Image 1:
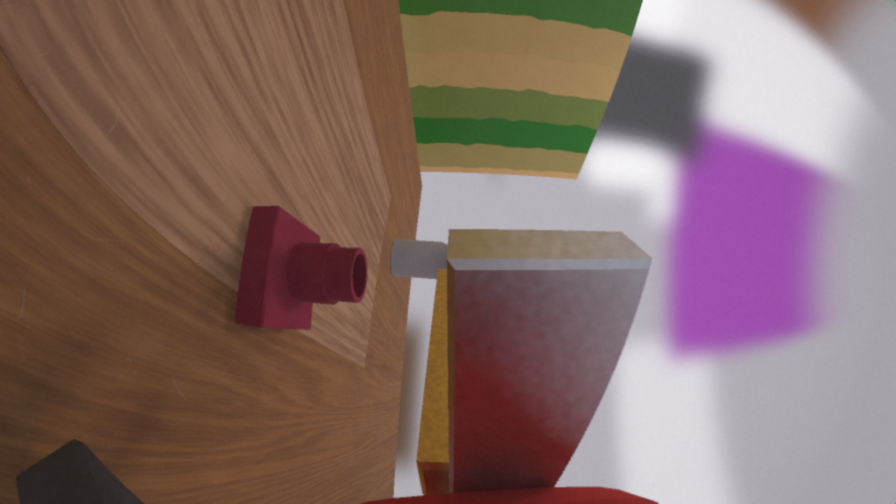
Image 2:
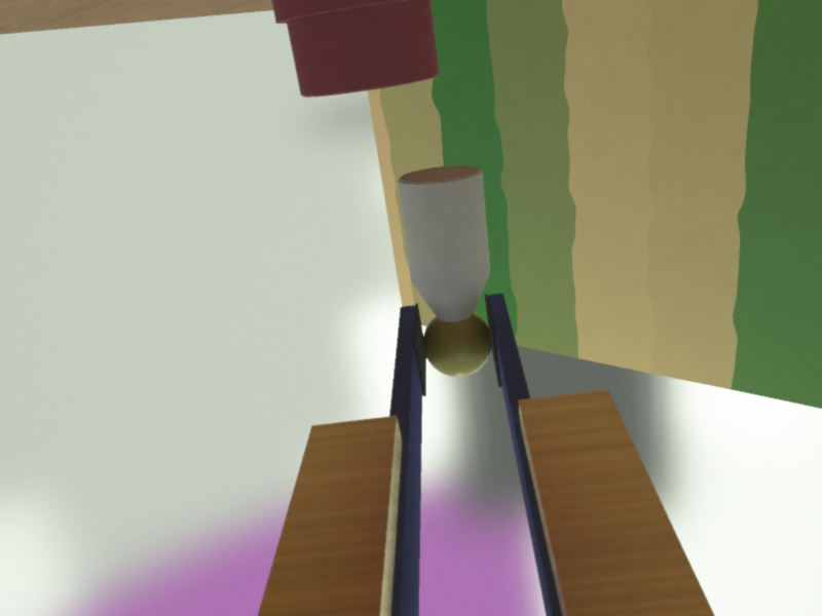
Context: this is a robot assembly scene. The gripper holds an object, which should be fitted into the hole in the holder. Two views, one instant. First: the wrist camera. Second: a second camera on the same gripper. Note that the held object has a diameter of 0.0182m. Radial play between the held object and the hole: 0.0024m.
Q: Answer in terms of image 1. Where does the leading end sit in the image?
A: (394, 257)

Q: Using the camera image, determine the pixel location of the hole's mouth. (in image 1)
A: (359, 275)

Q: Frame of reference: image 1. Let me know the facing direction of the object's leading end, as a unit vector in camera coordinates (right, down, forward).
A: [-1.00, -0.07, 0.06]

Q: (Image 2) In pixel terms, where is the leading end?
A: (439, 173)

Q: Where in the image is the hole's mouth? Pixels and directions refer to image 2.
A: (370, 85)

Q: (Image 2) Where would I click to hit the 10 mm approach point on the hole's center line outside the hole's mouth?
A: (378, 134)

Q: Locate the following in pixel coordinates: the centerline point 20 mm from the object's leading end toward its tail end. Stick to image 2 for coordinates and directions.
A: (448, 261)

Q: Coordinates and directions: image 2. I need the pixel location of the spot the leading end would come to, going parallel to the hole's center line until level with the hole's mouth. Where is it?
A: (427, 77)

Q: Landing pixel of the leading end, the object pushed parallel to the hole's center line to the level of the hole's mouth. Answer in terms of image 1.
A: (356, 255)

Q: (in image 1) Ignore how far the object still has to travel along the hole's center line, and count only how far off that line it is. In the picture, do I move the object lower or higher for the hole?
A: Move it lower in the picture.

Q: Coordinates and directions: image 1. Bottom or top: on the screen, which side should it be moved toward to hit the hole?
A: bottom

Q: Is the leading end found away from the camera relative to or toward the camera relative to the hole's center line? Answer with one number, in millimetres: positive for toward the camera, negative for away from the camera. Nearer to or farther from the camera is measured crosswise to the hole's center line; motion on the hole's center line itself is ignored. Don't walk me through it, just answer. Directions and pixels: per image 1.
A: 7

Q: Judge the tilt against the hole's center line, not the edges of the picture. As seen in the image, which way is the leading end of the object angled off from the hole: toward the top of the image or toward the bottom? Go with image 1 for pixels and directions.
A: top

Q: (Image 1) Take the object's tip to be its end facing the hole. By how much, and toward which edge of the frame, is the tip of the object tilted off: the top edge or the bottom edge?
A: 2° toward the top edge

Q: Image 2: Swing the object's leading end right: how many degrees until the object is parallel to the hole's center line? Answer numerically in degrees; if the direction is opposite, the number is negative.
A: -1

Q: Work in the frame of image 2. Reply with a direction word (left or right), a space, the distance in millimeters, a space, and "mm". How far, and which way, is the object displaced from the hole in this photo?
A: right 12 mm

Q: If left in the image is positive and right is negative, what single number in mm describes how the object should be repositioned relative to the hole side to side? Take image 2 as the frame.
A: +12 mm
